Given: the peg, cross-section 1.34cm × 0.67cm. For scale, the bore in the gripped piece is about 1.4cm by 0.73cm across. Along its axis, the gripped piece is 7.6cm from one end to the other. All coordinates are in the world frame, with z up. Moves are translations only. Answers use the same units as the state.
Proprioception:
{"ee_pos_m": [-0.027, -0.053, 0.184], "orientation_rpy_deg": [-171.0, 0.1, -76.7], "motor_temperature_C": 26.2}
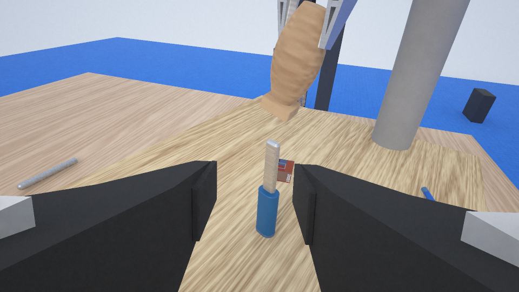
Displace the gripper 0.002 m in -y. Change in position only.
[0.000, -0.002, 0.000]
